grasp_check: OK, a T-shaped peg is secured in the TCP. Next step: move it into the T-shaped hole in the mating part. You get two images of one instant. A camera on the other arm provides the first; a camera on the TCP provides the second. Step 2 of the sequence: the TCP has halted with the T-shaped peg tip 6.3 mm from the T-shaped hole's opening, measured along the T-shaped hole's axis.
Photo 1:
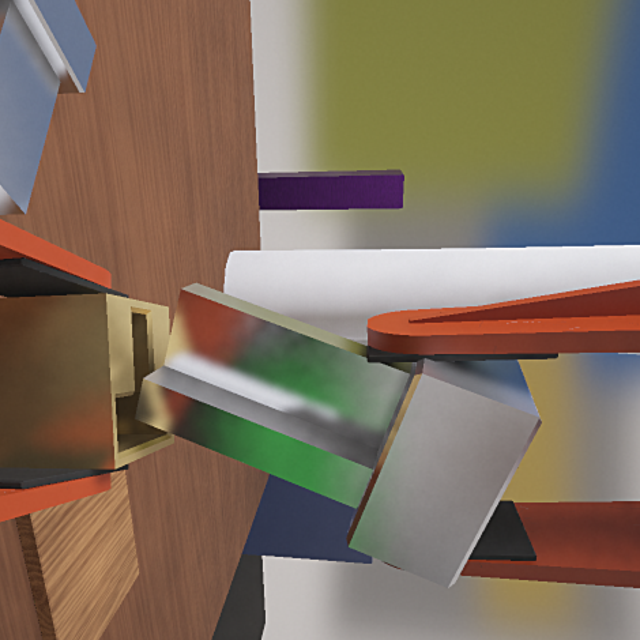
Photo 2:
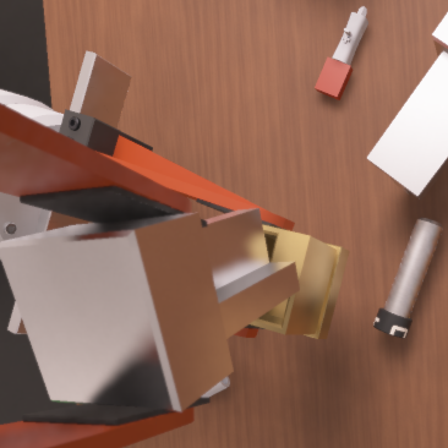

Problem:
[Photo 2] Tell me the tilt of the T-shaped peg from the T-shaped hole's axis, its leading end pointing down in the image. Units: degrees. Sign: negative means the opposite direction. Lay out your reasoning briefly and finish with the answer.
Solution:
Leading end at (256,251)
50 mm back along its center line: (151,298)
If it were straight, that would be at (161,218)
The difference has a component of 79.7 px down in the image
At about 4.29 px/mm, that's 79.7 / 4.29 = 18.6 mm
Its rear end leans asin(18.6 / 50) = 22° that way, so its leading end points up in the image
Answer: -22

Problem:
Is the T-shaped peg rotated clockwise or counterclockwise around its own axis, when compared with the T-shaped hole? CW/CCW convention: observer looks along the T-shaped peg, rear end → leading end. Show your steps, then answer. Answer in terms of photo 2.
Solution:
Across its leading end, its midline runs from (248,209) to (263,291)
Matched to the T-shaped hole, that would run from (259,209) to (253,289)
So it's rolled about 16° counterclockwise
Answer: Counterclockwise

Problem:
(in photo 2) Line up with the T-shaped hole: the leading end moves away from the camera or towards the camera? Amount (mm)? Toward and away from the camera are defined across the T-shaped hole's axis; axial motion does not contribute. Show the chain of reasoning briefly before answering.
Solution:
Photo 2: leading end at (256,251), T-shaped hole at (252,273)
Photo 1: leading end at (175,343), T-shaped hole at (145,378)
Let g be the gap along the axis, d the offset away from photo 2's camera, and s the offset downward in photo 2
s ≈ -7.4 mm
In photo 2 it looks 0.5 mm out along the axis: 0.45 g + 0.89 d + 0.04 s = 0.5
In photo 1 it looks 6.6 mm out along the axis: 0.92 g - 0.38 d = 6.6
Solving: g = 6.2 mm, d = -2.3 mm
Answer: 2.3 mm away

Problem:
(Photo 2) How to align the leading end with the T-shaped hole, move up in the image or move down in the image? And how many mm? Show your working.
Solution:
Leading end at (256,251), T-shaped hole at (252,273)
Gap along the axis ≈ 6.3 mm
Pushed straight in, it lands at (264,254)
Its miss has a component of 22.3 px up in the image
Scale that way ≈ 3.03 px/mm
Offset = 22.3 / 3.03 = 7.4 mm
Answer: 7.4 mm down

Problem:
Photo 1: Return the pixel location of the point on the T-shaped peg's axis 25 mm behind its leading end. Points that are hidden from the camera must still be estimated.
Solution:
(282,385)

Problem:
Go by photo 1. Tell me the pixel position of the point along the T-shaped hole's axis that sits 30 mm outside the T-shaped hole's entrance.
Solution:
(282,376)

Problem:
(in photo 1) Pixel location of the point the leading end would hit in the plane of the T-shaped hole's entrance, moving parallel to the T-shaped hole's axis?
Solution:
(147,344)

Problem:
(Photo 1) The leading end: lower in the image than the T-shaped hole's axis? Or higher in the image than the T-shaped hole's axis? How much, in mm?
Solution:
7.3 mm higher

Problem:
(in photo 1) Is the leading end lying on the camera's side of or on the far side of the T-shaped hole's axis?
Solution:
Far side

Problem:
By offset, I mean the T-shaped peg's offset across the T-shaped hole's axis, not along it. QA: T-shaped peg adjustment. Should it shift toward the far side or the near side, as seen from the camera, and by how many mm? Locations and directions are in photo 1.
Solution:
Near side, 2.4 mm
